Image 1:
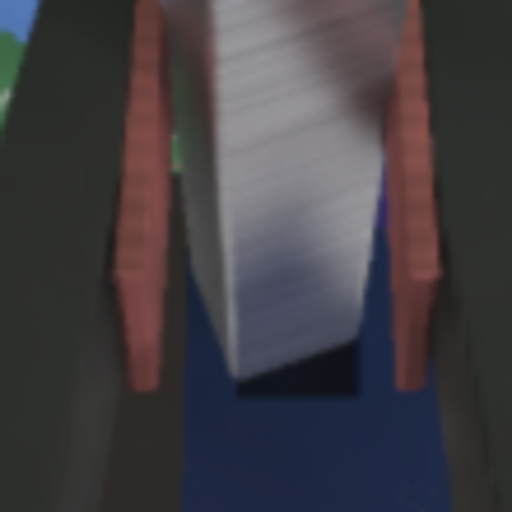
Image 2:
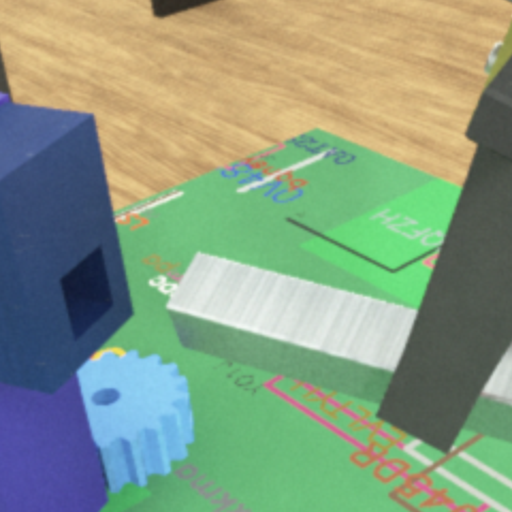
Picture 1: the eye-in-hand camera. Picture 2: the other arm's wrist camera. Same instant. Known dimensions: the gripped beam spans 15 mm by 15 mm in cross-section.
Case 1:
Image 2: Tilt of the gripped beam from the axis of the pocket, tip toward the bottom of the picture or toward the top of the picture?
Up

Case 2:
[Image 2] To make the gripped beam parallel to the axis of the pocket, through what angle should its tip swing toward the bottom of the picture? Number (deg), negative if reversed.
+4

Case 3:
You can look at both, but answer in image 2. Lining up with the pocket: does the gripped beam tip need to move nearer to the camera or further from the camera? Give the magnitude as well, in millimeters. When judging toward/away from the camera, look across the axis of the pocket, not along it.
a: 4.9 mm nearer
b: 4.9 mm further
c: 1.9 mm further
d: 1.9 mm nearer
d

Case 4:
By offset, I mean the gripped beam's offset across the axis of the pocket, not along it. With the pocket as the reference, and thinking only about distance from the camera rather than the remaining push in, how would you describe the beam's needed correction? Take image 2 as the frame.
Closer to the camera

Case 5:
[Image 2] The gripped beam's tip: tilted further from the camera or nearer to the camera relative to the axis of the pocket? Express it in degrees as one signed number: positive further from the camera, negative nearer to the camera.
-3

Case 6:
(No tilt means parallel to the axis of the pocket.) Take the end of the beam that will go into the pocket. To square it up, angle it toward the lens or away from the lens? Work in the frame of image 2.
Away from the lens

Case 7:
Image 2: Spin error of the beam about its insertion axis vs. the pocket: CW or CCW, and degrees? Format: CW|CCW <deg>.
CCW 20

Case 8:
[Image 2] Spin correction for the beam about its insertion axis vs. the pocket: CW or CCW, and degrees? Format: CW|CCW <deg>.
CW 20

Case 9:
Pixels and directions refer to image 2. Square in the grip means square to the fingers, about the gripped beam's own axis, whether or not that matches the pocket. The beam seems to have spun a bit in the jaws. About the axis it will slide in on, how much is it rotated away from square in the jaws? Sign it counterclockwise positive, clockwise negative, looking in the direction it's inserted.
20°

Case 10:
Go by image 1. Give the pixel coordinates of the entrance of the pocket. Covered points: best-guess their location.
(299, 337)

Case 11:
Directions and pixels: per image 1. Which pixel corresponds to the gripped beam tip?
(274, 299)

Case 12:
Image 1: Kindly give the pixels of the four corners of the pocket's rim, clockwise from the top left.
(239, 277), (359, 277), (361, 398), (238, 397)

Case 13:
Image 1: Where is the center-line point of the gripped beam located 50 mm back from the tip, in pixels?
(274, 106)

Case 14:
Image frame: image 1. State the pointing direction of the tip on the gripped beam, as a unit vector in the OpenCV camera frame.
[-0.01, 0.42, 0.91]

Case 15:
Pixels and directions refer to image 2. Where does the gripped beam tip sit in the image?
(190, 300)

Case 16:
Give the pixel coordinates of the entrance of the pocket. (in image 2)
(87, 293)

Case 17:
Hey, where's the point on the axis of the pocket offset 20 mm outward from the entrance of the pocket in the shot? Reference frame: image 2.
(169, 308)

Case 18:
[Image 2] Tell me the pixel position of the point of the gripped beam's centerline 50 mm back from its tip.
(415, 363)

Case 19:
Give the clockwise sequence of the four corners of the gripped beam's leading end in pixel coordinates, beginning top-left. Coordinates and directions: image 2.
(198, 250), (213, 295), (183, 349), (165, 306)

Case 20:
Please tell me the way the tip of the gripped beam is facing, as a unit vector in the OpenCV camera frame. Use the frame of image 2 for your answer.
[-0.92, -0.28, 0.28]

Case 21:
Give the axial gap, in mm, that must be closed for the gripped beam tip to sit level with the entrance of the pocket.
23.6 mm

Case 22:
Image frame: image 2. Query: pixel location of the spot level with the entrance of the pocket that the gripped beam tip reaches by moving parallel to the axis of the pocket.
(94, 282)

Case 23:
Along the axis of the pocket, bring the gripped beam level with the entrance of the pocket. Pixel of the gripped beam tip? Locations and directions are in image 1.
(275, 344)
